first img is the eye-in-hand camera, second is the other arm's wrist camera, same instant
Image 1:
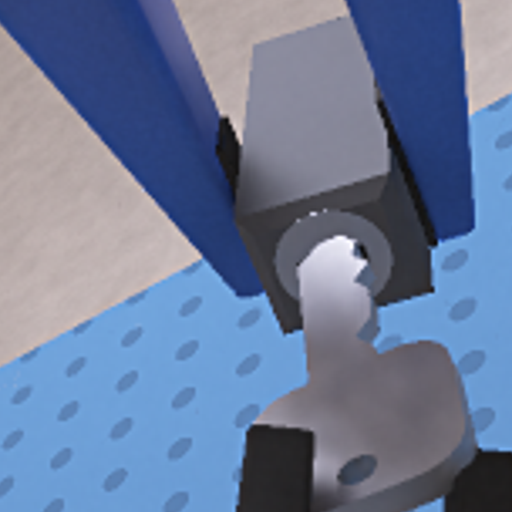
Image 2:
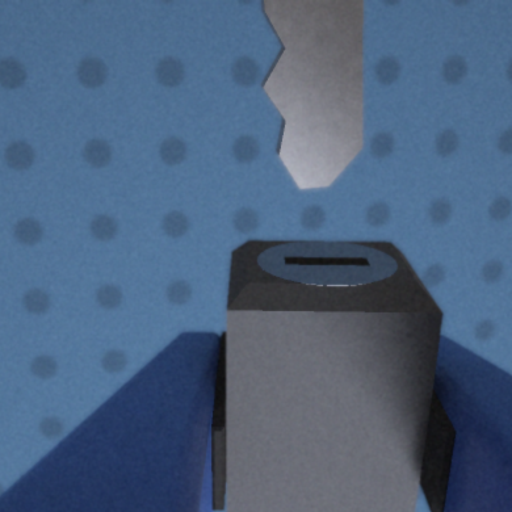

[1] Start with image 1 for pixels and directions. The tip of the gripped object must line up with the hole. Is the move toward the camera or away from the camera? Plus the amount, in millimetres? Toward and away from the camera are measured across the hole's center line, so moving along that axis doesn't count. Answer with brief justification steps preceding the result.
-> Image 1: tip at (334, 247), hole at (333, 261)
Image 2: tip at (311, 184), hole at (326, 261)
Let g be the gap along the axis, d the offset away from image 1's camera, and s the offset to the right in image 1
s ≈ 0.0 mm
In image 1 it looks -1.6 mm out along the axis: 0.52 g + 0.85 d = -1.6
In image 2 it looks 6.7 mm out along the axis: 0.95 g + 0.31 d + 0.07 s = 6.7
Solving: g = 9.6 mm, d = -7.7 mm
So: Away, 7.7 mm

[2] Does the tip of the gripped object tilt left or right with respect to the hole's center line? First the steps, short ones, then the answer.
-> Tip at (334, 247)
30 mm back along its center line: (352, 390)
If it were straight, that would be at (332, 401)
The difference has a component of 20.3 px right
At about 10.02 px/mm, that's 20.3 / 10.02 = 2.0 mm
Its rear end leans asin(2.0 / 30) = 4° that way, so its tip points left
So: Left

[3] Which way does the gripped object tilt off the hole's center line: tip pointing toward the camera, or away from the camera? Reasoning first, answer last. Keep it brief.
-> Tip at (334, 247)
30 mm back along its center line: (352, 390)
If it were straight, that would be at (332, 401)
The difference has a component of 11.5 px toward the camera
At about 8.1 px/mm, that's 11.5 / 8.1 = 1.4 mm
Its rear end leans asin(1.4 / 30) = 3° that way, so its tip points away from the camera
So: Away

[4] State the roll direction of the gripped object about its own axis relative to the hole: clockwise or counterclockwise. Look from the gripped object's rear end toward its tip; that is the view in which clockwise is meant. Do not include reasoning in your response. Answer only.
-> Counterclockwise
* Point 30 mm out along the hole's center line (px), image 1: (331, 407)
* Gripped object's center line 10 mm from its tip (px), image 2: (308, 63)
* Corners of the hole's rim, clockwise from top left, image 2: (284, 257), (366, 258), (370, 266), (285, 265)
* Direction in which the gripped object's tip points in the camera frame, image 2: [0.08, 0.90, 0.42]
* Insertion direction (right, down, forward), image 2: [0.00, 0.91, 0.41]
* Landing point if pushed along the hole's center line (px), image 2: (306, 285)
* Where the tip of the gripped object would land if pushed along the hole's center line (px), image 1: (334, 207)

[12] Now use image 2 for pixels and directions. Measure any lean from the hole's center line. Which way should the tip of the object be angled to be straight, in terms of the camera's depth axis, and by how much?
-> Toward the camera, 2°

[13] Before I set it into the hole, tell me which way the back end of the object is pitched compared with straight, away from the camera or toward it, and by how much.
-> Toward the camera by 2°

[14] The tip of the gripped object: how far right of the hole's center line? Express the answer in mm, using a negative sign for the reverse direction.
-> -1.8
